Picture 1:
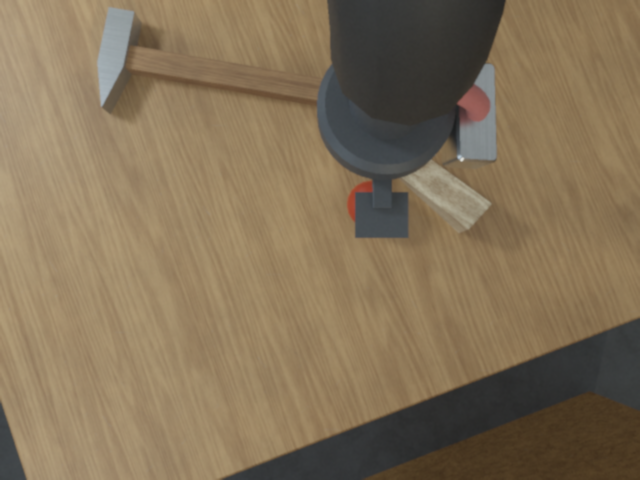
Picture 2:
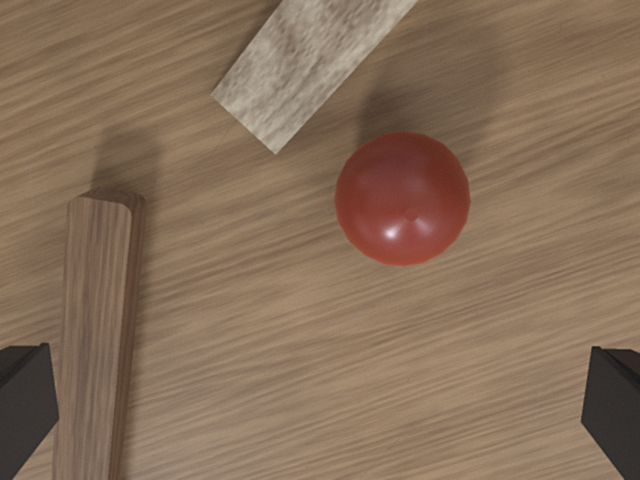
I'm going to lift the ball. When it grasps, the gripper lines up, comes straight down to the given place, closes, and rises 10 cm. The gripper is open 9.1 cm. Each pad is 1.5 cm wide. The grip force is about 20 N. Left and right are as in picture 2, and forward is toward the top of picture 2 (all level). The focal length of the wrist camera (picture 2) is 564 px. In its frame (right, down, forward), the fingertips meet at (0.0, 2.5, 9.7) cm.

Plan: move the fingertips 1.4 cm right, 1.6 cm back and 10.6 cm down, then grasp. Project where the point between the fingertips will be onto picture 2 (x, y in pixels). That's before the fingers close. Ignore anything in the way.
(360, 271)

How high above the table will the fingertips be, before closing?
2.6 cm

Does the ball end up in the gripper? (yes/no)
no
